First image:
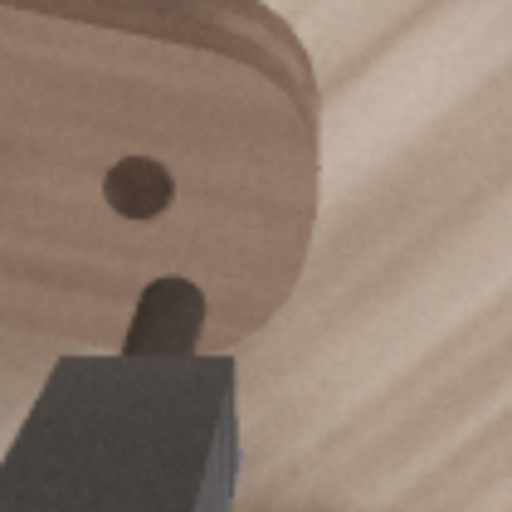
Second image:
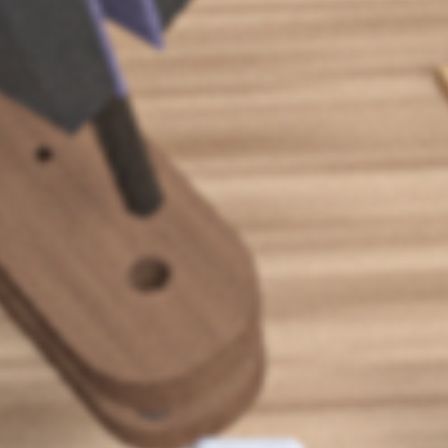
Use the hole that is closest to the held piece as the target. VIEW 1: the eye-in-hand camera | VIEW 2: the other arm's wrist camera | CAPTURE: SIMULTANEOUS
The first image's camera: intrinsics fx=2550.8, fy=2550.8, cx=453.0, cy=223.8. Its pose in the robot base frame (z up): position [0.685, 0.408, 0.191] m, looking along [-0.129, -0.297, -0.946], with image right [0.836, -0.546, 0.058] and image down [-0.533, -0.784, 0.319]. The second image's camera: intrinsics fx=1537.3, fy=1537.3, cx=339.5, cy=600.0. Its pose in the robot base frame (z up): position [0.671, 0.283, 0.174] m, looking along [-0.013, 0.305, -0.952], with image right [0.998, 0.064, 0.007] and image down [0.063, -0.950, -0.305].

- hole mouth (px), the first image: (136, 189)
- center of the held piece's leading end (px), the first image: (172, 307)
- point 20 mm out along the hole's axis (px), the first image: (117, 287)
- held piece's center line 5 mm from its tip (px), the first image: (162, 340)
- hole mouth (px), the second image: (148, 272)
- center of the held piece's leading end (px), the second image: (143, 199)
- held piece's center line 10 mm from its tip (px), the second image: (120, 140)
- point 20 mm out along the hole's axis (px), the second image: (126, 171)
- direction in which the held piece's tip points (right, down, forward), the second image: [0.09, 0.31, 0.95]
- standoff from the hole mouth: 20 mm
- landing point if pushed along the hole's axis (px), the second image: (163, 298)
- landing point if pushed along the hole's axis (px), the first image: (185, 208)
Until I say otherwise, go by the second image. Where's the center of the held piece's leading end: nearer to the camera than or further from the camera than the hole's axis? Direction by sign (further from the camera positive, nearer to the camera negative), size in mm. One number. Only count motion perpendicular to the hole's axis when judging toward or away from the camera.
-4
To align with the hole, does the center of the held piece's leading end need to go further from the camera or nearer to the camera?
further
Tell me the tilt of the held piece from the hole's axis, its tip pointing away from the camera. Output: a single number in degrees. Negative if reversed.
-2
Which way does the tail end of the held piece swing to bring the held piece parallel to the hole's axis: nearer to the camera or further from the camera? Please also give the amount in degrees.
nearer, 2 deg
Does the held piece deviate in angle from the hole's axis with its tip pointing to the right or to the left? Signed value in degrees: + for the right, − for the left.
+5
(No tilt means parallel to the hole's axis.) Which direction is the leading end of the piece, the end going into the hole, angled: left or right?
right
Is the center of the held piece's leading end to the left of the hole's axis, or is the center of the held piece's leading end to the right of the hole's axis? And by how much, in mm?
right, 1 mm
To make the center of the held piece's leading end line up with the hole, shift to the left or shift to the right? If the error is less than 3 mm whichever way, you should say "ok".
ok
